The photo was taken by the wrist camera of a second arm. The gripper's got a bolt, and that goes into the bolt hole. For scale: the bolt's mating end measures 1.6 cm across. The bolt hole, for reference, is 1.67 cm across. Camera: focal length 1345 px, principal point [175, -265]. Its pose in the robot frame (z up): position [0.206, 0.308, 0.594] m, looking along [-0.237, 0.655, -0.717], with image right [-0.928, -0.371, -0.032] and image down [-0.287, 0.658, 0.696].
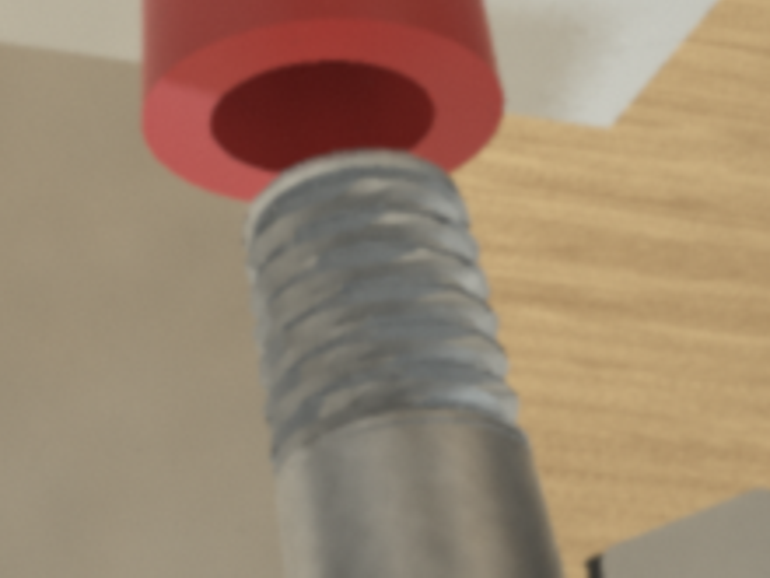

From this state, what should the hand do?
Tilt the bolt's rear end 4 degrees left and 6 degrees to the far side, pivoting on its tip. Move the bolt 1 mm left and 1 mm to the near side. Then slide it straight in.
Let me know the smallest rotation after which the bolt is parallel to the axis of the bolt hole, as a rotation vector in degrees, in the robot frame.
[-8, 1, 0]
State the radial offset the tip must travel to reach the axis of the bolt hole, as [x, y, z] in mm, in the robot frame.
[1.6, 0.2, 0.1]
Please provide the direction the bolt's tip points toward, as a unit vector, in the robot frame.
[0.05, 0.15, -0.99]
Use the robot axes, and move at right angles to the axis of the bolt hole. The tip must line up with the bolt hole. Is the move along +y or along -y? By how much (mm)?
0 mm
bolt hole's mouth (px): [321, 121]
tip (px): [351, 211]
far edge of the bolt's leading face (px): [357, 267]
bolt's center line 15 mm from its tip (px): [394, 428]
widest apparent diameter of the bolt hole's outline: 226 px
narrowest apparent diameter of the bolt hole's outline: 116 px
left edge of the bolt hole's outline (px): [209, 130]
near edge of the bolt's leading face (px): [345, 151]
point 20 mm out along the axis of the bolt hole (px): [349, 408]
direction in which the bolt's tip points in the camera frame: [-0.07, -0.61, 0.79]
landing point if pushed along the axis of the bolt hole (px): [342, 124]
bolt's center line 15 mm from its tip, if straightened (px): [376, 441]
